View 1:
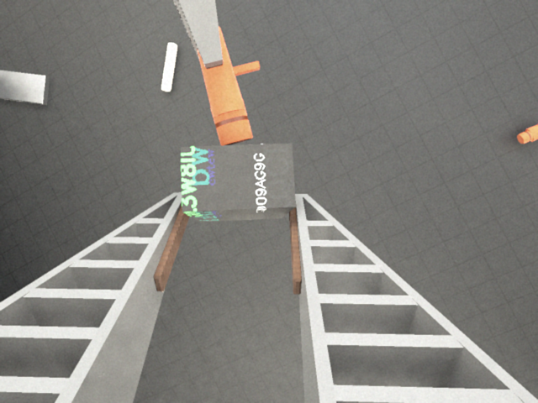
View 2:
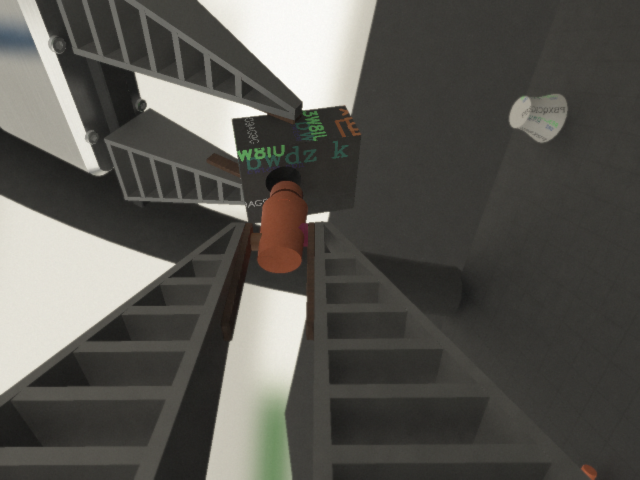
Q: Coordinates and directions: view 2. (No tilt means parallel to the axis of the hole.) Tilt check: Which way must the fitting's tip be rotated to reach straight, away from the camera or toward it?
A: The tip must be rotated 15° toward the camera.
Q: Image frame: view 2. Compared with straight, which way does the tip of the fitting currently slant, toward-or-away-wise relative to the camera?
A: Away from the camera
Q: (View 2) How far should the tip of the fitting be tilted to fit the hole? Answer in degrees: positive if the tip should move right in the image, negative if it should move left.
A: -11°
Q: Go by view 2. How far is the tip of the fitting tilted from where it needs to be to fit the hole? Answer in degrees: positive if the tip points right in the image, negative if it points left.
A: +11°
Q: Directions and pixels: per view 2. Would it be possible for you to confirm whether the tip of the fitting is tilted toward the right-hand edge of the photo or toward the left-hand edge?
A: It is tilted toward the right-hand edge.
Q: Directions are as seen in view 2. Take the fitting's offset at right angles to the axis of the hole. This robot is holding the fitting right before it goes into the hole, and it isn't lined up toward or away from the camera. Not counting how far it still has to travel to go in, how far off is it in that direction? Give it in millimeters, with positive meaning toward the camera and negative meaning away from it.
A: -1.4 mm
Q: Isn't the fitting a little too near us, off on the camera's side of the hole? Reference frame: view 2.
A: No
